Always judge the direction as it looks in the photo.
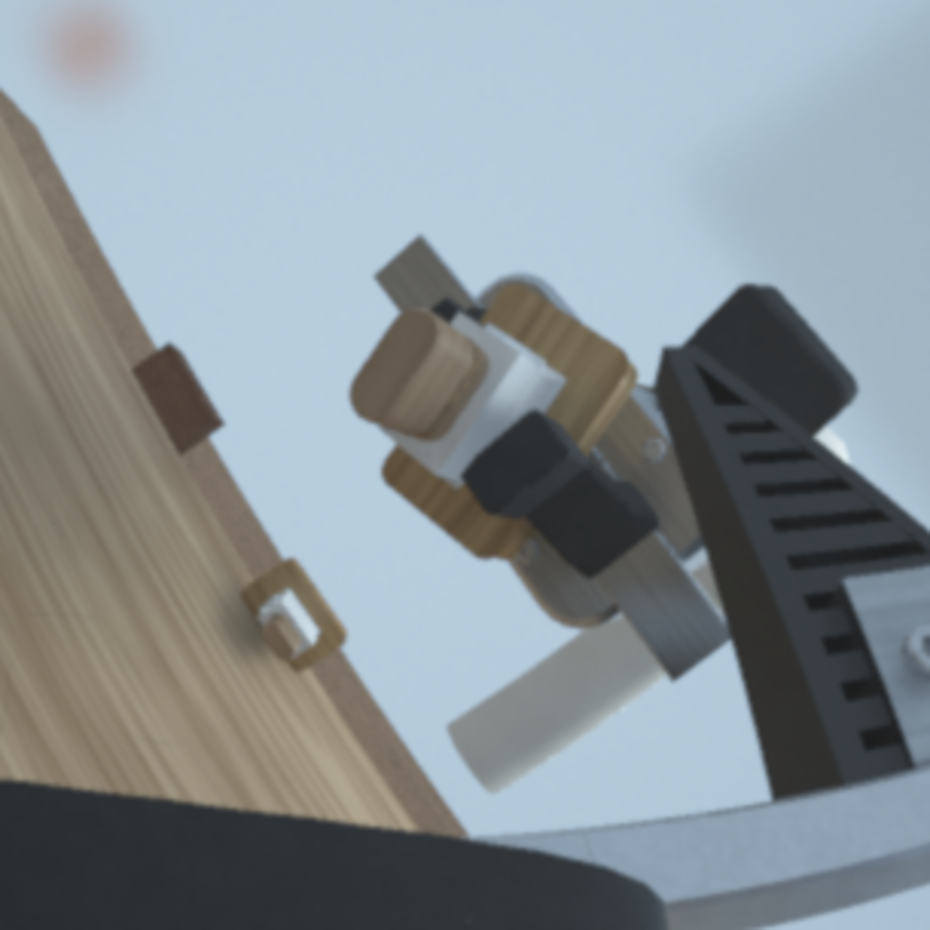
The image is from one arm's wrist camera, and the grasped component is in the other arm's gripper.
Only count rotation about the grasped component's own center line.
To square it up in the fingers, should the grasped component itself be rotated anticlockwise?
No

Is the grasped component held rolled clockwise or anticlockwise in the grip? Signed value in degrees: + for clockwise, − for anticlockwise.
-16
